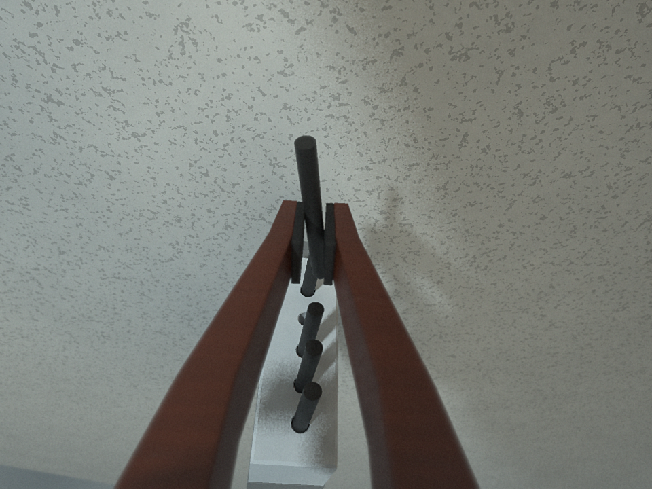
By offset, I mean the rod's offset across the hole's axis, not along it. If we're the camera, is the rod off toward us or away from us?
away from us

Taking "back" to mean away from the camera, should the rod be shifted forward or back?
forward

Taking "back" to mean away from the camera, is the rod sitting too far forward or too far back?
too far back

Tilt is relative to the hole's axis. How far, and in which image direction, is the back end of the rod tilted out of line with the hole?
12° to the left

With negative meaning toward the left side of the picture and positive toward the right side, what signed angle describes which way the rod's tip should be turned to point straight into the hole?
-12°

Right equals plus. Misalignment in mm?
1.2 mm
